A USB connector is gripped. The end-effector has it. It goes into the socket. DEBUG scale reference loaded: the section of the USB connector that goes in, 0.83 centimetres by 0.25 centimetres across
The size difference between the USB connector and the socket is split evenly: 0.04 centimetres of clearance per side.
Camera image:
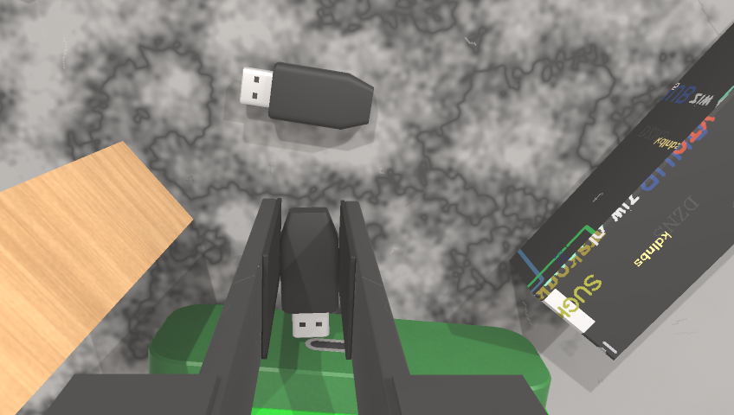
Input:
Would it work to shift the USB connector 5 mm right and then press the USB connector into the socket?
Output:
No. Tilt the USB connector's back end 5 deg right, pivoting on its tip. Twist it 3 deg clockwise, as seen from its back end. Then make that move, and guide it straight in.
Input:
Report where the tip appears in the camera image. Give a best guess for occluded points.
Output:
[311, 335]
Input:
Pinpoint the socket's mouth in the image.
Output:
[330, 345]
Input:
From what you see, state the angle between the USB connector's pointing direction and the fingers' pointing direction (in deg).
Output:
90 deg
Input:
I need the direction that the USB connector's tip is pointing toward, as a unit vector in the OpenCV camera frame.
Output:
[0.00, 0.97, 0.25]
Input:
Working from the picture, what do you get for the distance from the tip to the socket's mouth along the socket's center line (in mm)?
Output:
2 mm
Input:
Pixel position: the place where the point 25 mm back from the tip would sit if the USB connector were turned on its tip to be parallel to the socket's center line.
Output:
[319, 231]
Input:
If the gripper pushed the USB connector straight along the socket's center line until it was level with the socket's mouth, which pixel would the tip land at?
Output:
[310, 344]
